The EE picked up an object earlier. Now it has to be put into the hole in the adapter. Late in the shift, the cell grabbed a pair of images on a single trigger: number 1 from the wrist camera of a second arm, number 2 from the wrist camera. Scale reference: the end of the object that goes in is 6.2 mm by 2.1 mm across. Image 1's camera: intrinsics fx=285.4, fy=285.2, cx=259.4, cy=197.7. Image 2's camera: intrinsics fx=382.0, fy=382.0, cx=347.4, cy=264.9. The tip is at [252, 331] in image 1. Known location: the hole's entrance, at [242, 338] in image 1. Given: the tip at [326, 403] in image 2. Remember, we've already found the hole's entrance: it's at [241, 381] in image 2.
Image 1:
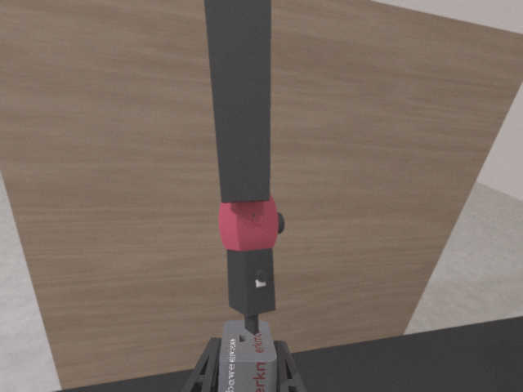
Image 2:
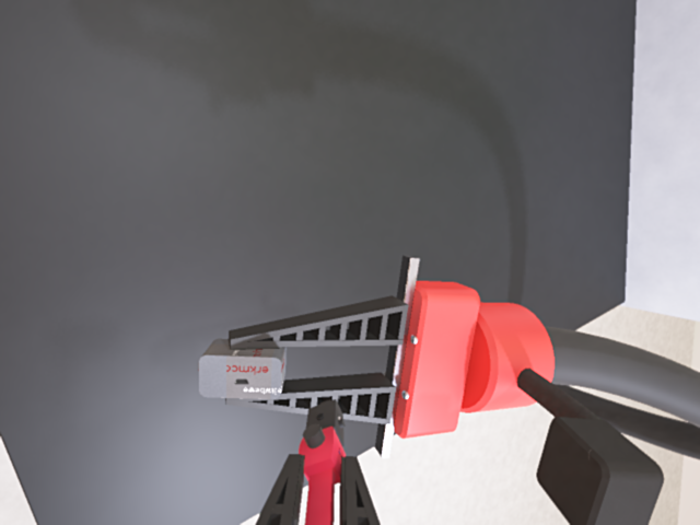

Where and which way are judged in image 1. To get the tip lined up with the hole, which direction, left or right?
Left
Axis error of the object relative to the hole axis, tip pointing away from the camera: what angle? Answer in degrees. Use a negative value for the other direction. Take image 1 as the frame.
-2
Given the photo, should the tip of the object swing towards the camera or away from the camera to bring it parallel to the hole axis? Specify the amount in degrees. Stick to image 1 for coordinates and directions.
2° away
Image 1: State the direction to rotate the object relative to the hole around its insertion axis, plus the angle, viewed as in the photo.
clockwise, 25°
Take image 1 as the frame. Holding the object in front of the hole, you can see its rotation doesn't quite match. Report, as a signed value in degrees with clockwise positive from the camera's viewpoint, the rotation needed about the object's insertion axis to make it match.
+25 degrees
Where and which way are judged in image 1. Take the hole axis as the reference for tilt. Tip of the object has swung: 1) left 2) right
2
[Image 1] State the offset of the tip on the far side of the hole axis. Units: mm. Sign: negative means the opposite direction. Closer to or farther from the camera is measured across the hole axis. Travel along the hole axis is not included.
-40.9
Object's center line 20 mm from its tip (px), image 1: [249, 262]
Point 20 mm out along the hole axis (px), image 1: [244, 291]
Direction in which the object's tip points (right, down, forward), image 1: [0.05, 1.00, -0.08]
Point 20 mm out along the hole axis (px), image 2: [231, 404]
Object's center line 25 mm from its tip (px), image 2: [324, 443]
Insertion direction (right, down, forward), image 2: [-0.06, -0.18, 0.98]
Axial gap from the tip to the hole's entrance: 19.8 mm
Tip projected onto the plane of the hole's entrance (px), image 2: [326, 381]
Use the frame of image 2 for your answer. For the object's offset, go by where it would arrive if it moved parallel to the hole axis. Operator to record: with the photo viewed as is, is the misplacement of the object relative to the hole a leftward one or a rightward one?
Rightward
